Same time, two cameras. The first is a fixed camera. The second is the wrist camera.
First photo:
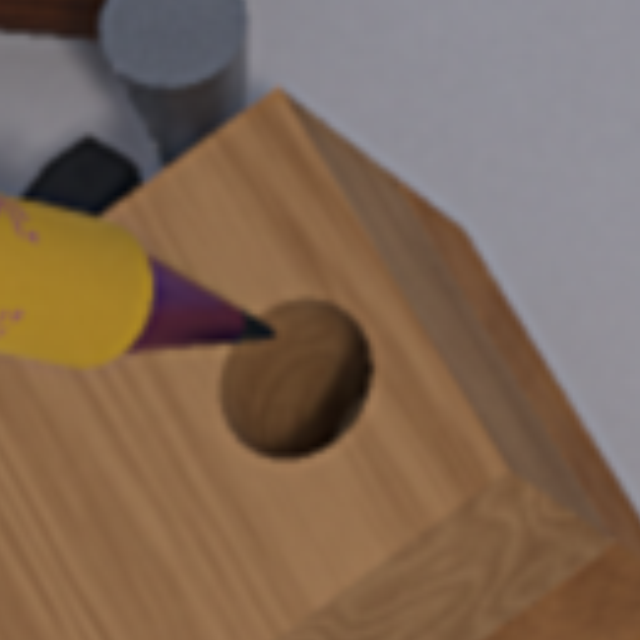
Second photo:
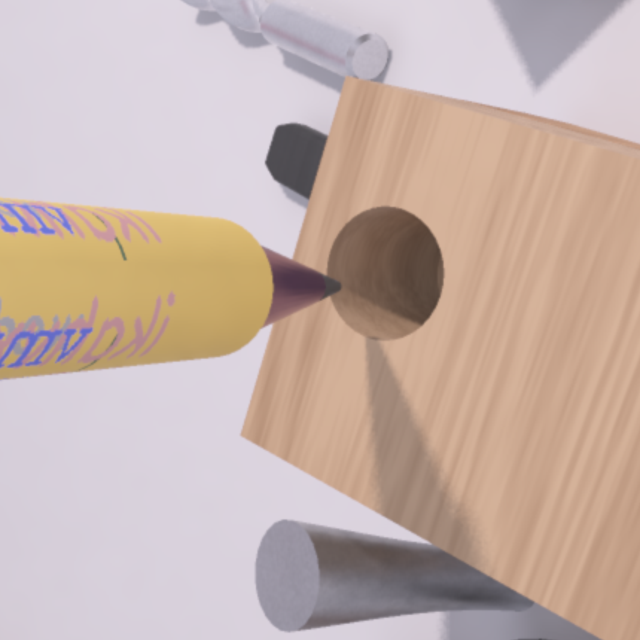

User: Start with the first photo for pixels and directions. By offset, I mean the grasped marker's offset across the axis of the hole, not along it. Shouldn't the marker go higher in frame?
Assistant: No

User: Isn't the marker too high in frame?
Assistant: Yes

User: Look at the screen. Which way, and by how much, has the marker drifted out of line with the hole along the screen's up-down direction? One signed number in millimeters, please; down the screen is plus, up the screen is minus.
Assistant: -3.2 mm

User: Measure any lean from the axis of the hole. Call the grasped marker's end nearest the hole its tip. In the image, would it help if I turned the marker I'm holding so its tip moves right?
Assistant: No

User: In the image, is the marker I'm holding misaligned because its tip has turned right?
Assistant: Yes

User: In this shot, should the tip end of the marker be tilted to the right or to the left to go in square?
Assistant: It should be tilted to the left.

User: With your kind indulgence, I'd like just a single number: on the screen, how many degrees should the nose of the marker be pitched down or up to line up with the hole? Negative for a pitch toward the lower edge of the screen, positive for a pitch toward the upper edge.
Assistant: -9°
